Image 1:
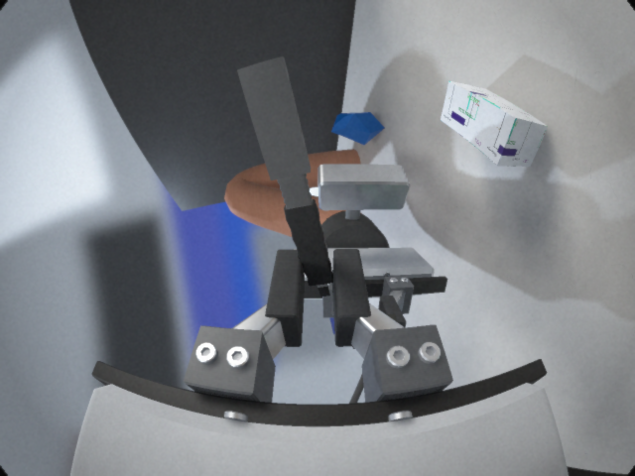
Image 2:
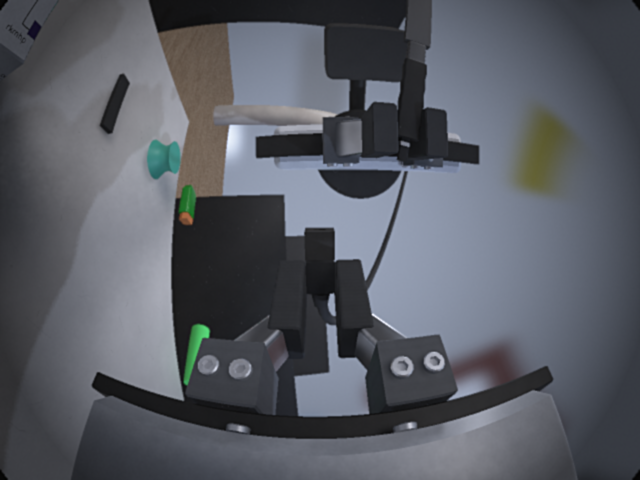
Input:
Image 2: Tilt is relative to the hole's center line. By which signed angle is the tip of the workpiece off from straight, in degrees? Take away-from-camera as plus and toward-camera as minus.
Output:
-3°
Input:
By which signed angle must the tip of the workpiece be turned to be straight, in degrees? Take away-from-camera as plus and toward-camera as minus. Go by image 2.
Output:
+3°
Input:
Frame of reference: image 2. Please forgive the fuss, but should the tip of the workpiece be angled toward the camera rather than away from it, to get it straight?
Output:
No
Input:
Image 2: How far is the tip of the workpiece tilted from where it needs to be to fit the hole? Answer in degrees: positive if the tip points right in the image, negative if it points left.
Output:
-11°
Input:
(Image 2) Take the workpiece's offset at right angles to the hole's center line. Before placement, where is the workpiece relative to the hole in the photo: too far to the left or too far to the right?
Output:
It's too far to the right.
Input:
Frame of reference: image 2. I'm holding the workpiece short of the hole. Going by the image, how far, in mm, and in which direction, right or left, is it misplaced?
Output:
29.2 mm, right
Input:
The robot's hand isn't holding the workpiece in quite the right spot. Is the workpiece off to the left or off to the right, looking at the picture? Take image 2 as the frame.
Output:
It's off to the right.
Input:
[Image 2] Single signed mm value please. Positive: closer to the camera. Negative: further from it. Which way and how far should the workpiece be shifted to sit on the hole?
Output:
7.9
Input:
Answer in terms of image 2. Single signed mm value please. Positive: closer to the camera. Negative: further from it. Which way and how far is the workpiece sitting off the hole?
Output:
-7.9
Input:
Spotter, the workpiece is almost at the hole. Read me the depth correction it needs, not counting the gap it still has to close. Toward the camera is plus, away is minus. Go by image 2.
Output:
+7.9 mm
